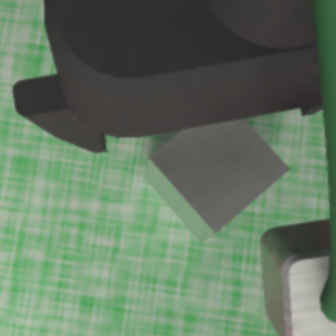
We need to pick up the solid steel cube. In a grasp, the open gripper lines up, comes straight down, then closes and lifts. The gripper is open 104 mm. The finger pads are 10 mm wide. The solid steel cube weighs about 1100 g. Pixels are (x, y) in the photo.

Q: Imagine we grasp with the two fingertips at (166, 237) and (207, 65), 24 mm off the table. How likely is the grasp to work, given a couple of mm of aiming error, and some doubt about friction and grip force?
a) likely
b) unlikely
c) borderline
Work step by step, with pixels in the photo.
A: Way in: clear.
The fingers overlap it by 28 mm from their tips.
They meet a corner or a slope.
That's too steep for friction to hold.
Answer: b
